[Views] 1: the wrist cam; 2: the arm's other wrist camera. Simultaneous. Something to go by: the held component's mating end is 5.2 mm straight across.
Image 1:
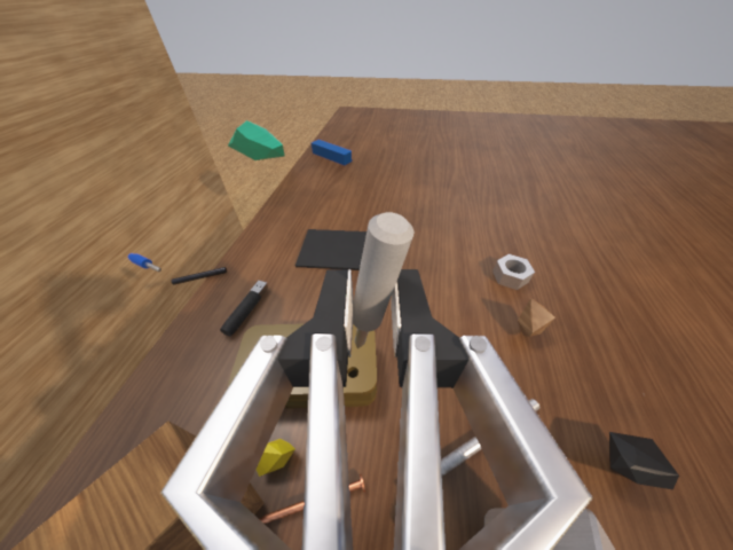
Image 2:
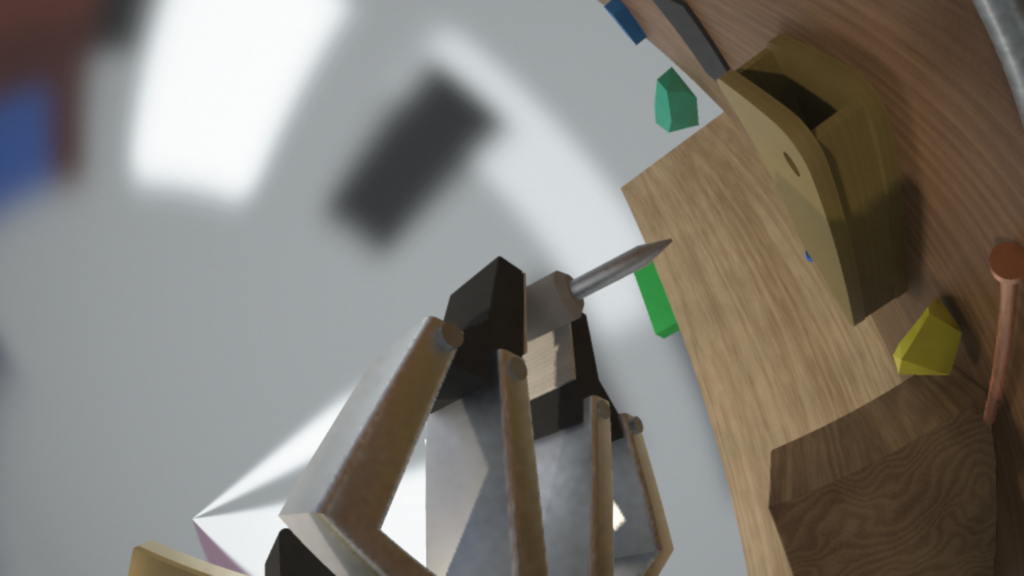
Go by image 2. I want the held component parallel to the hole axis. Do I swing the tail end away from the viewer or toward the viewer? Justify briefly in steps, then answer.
If it were straight, the held component would be seen about 100° from end-on
It's seen about 91° from end-on
Its tail end leans 100 - 91 = 9° toward the viewer, so its tip points away from the viewer
Final answer: away
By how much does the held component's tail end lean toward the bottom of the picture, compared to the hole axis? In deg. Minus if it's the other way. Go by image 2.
-5
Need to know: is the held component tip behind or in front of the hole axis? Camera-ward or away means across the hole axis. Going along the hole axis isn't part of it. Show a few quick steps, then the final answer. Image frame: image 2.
Image 2: tip at (671,239), hole at (791,164)
Image 1: tip at (357,348), hole at (352,372)
Let g be the gap along the axis, d the offset away from image 2's camera, and s the offset downward in image 2
s ≈ -1.1 mm
In image 2 it looks 32.7 mm out along the axis: 0.98 g + 0.19 d = 32.7
In image 1 it looks 10.6 mm out along the axis: 0.41 g + 0.75 d - 0.52 s = 10.6
Solving: g = 34.4 mm, d = -5.4 mm
Final answer: in front
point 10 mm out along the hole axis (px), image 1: (352,364)
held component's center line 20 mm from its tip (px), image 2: (598,278)
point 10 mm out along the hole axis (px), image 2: (758,187)
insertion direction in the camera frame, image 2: [0.68, -0.49, -0.54]
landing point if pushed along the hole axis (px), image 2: (792,157)
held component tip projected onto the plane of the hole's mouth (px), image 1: (360,377)
